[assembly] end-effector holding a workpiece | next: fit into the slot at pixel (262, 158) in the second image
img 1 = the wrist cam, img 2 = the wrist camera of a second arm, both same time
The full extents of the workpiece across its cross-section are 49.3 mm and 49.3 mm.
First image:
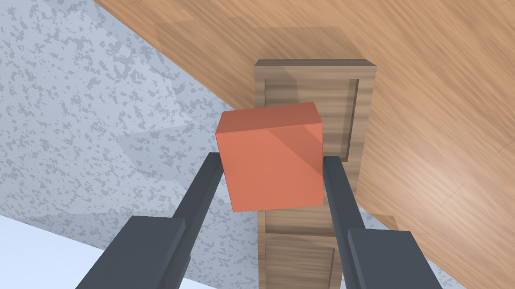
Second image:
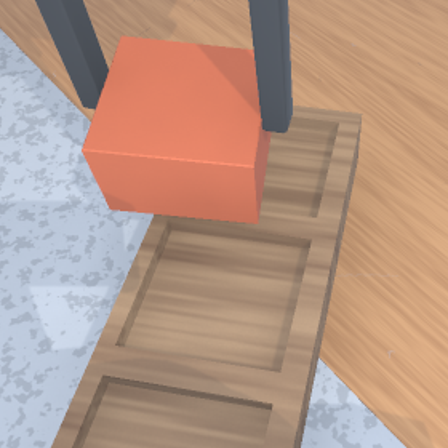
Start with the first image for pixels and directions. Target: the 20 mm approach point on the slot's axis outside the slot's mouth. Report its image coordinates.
(310, 136)
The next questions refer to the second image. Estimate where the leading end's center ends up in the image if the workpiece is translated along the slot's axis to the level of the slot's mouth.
(200, 174)
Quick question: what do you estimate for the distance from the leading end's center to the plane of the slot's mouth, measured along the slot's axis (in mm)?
6.2 mm
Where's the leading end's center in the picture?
(197, 161)
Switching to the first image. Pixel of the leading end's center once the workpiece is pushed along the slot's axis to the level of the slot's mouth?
(272, 141)
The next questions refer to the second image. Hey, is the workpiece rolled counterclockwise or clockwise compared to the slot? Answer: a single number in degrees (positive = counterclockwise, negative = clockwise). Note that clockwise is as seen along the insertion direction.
6.2
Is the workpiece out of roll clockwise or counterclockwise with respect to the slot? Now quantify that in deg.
Counterclockwise, 6.2 degrees
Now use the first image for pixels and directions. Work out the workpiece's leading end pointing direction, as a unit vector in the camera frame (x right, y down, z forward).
[0.03, -0.49, 0.87]
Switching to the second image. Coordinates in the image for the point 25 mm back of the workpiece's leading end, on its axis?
(184, 102)
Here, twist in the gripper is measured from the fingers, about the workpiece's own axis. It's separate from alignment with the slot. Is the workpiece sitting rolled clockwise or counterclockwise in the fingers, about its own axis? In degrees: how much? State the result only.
Counterclockwise, 6.1 degrees
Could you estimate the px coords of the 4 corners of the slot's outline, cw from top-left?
(215, 107), (339, 122), (317, 217), (177, 198)
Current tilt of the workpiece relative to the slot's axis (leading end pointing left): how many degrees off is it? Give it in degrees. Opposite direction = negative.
2.1
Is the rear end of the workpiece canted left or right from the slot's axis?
Right
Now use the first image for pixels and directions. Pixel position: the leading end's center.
(272, 145)
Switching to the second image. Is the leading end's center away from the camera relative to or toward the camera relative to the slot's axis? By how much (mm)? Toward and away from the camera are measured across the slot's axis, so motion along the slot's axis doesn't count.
Toward, 3.9 mm
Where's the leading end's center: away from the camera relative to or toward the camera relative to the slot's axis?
Toward
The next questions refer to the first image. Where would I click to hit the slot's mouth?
(308, 122)
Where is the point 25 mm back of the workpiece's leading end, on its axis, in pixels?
(273, 170)
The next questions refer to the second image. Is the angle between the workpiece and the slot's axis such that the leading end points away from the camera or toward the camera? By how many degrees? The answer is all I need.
Away, 5.5 degrees
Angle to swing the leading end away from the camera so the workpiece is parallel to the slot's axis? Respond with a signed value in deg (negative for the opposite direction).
-5.5
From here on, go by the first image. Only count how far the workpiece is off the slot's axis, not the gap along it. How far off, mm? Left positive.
21.0 mm
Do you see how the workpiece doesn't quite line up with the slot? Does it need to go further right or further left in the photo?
It needs to go further right.
